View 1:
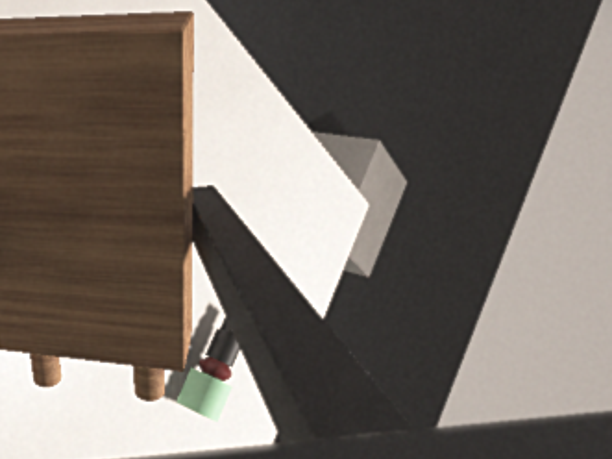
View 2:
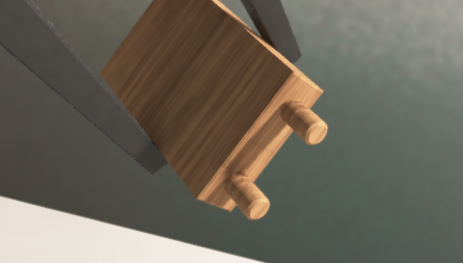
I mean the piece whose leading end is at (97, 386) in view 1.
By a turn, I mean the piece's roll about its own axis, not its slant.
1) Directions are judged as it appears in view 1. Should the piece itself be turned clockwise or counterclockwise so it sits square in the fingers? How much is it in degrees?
counterclockwise, 20°
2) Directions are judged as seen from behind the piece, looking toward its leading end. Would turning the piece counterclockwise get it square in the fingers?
yes
